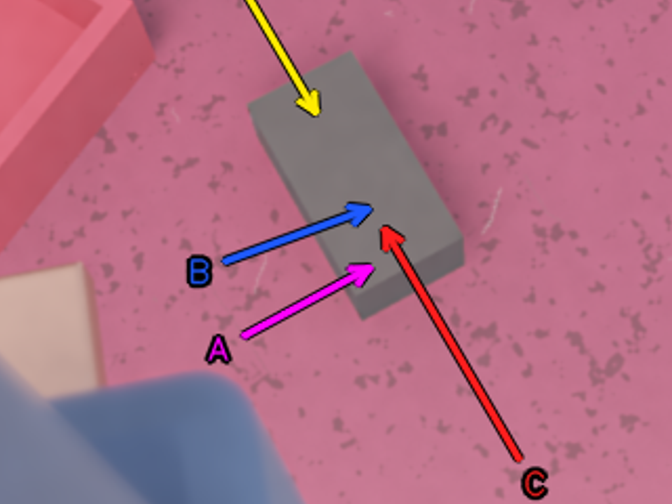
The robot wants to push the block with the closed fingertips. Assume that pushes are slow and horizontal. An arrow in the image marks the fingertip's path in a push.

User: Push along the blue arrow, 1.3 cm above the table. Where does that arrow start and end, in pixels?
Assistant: From [225, 261] to [367, 209]

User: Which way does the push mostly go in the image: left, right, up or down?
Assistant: right

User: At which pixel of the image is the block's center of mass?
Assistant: [356, 185]

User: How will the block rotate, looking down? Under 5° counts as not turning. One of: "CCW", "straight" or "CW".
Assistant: CCW
